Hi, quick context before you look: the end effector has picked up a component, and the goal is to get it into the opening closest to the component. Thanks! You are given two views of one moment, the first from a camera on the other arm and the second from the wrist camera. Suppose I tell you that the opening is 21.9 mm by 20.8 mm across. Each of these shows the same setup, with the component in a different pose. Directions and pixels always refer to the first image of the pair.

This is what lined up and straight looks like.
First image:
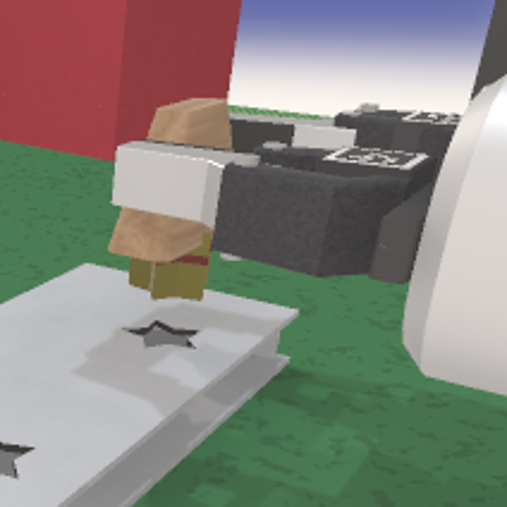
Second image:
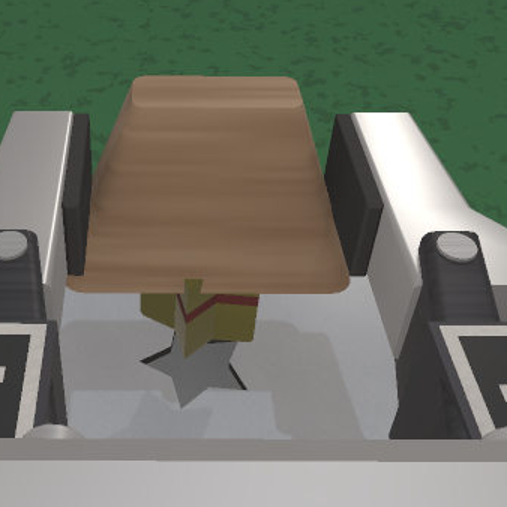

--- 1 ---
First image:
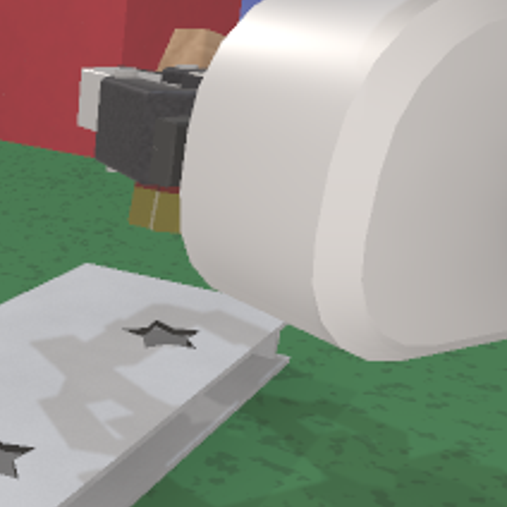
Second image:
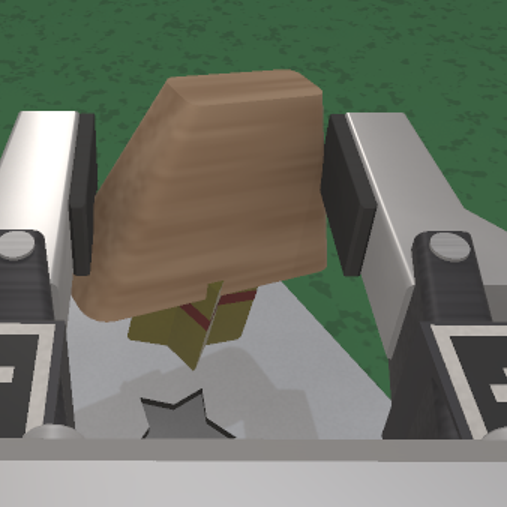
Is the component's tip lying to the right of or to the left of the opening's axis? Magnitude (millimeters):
left, 1.9 mm
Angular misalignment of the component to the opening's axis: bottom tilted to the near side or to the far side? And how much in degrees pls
near side, 11°

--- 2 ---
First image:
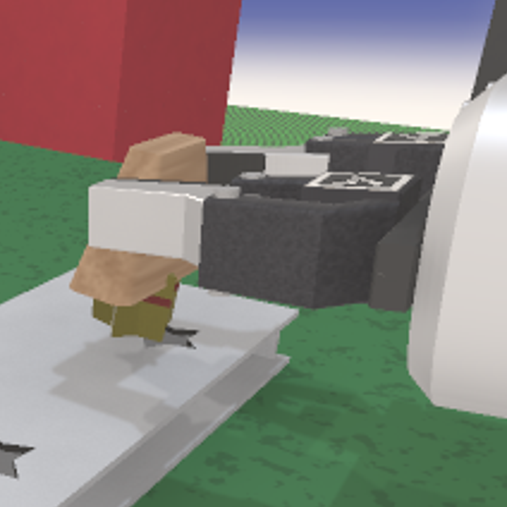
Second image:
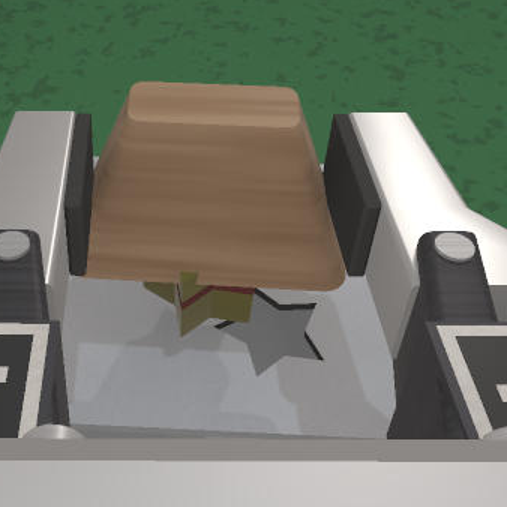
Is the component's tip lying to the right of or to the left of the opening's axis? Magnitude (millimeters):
left, 8.6 mm
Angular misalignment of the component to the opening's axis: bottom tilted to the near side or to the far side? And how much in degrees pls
far side, 2°

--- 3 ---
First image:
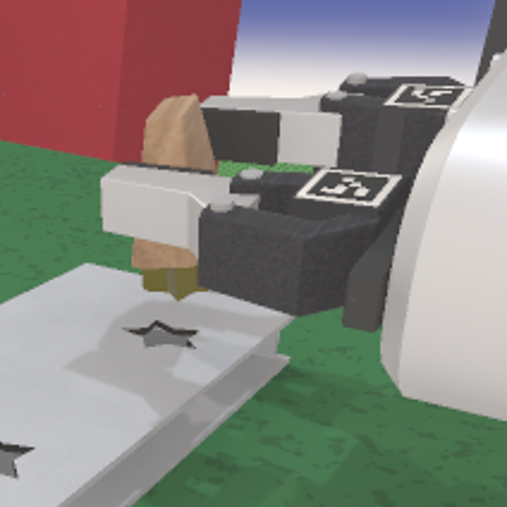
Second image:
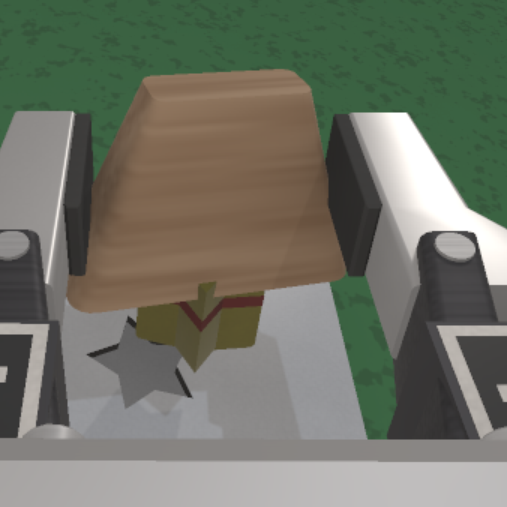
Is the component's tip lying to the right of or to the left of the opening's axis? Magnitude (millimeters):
right, 3.8 mm
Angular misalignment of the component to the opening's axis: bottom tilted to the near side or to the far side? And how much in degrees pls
far side, 4°

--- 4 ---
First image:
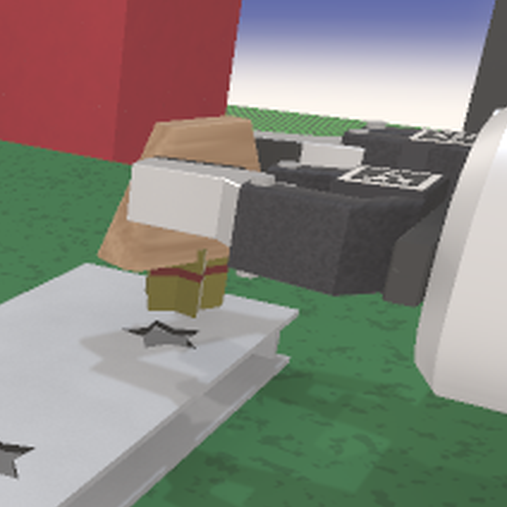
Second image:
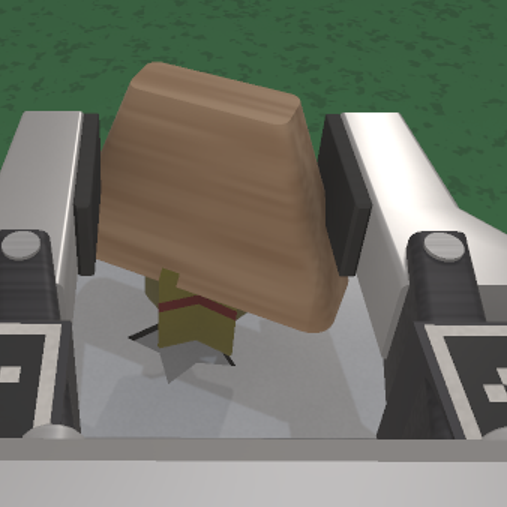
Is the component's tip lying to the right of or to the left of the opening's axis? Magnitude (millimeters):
right, 3.0 mm
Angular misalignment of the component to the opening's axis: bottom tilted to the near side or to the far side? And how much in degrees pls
0°

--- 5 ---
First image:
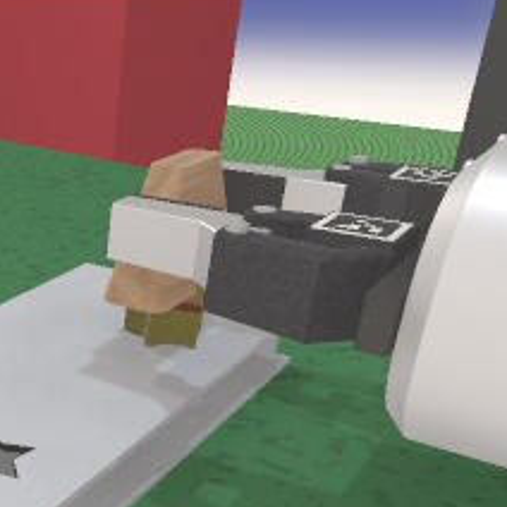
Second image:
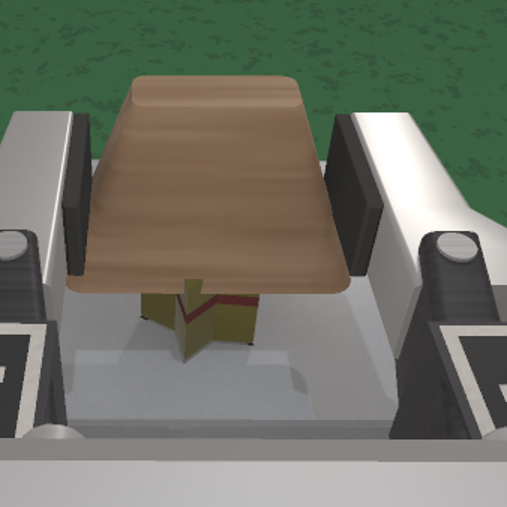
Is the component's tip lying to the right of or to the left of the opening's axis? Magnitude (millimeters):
right, 0.1 mm
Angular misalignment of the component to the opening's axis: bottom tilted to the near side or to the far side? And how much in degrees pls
0°
